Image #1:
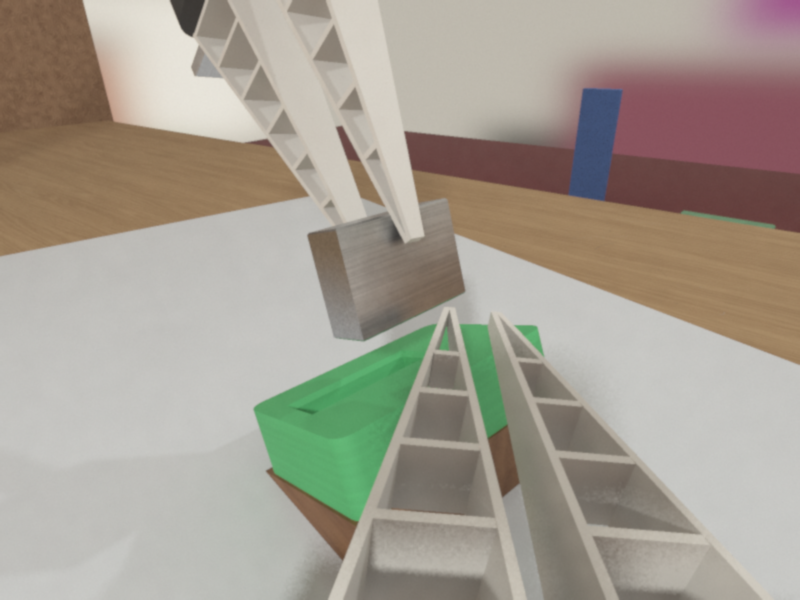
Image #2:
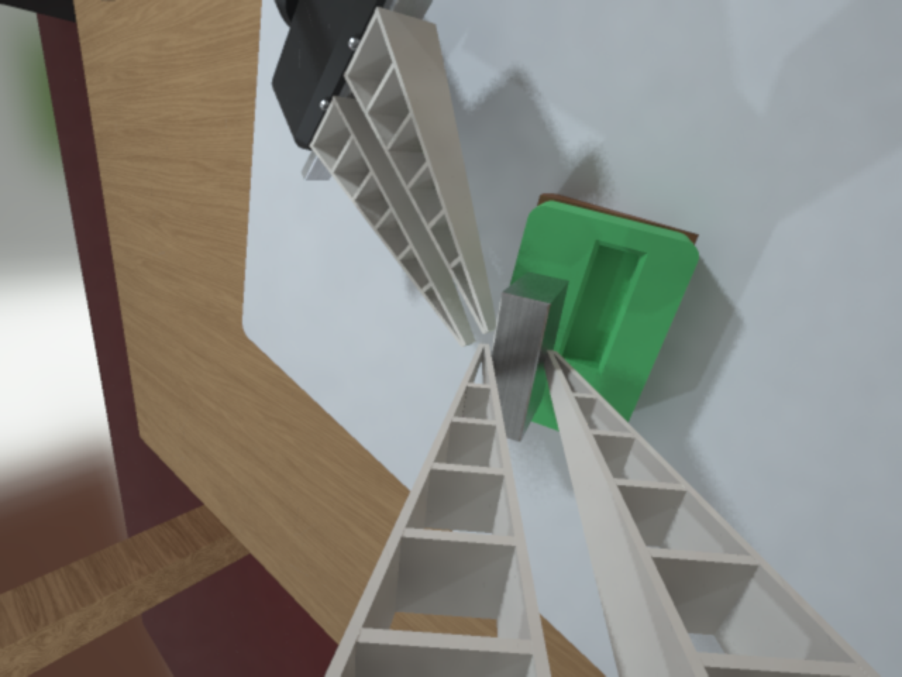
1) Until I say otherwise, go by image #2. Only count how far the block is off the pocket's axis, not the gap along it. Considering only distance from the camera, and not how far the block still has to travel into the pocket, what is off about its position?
It is too far from the camera
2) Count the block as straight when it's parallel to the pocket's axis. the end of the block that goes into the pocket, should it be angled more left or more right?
left
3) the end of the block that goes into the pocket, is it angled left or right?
right
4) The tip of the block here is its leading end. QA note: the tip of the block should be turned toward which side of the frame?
Left
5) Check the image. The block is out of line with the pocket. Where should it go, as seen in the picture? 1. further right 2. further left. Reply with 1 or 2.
1
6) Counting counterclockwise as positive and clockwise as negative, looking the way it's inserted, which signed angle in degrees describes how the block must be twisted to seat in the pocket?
-5°
